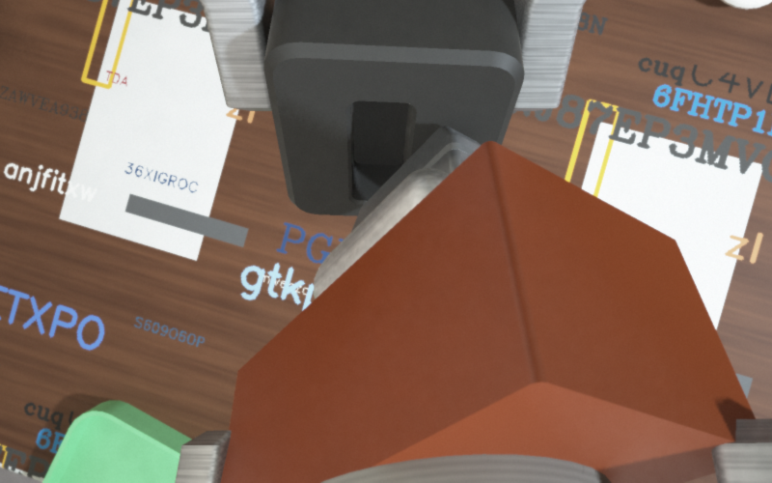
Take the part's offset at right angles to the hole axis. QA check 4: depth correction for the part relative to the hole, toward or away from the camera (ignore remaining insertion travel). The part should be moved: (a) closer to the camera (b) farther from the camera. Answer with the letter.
a

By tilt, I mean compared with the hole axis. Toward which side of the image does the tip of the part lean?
Left

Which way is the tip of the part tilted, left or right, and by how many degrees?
Left, 3 degrees

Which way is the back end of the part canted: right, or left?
It's canted right.

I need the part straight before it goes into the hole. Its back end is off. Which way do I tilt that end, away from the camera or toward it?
Away from the camera.

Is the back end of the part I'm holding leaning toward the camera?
Yes.

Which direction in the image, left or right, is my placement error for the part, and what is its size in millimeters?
Right, 5.9 mm

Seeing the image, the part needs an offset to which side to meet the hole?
The left

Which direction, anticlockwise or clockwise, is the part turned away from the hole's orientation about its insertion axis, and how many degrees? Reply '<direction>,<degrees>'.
clockwise,32

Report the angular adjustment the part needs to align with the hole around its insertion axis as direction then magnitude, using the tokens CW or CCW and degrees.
CCW 32

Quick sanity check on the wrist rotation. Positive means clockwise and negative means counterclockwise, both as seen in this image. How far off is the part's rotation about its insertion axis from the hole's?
32°
